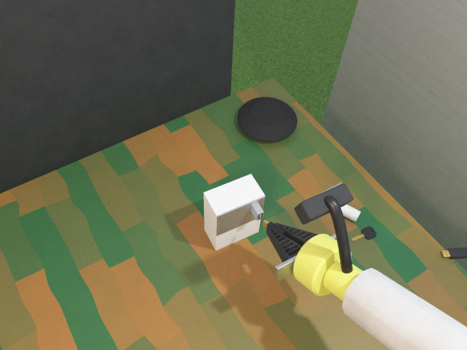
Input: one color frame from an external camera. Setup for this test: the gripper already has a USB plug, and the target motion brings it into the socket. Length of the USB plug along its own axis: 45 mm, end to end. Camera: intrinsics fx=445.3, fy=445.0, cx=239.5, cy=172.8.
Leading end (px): (264, 223)
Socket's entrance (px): (260, 216)
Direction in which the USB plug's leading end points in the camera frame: [-0.59, -0.37, 0.71]
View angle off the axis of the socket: 66 degrees
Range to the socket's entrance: 68.2 cm
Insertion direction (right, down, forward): [-0.46, -0.73, 0.50]
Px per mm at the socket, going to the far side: 0.3
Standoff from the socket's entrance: 11.6 mm
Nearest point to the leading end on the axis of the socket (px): (264, 222)
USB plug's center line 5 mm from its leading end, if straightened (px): (265, 225)
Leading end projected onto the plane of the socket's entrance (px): (260, 217)
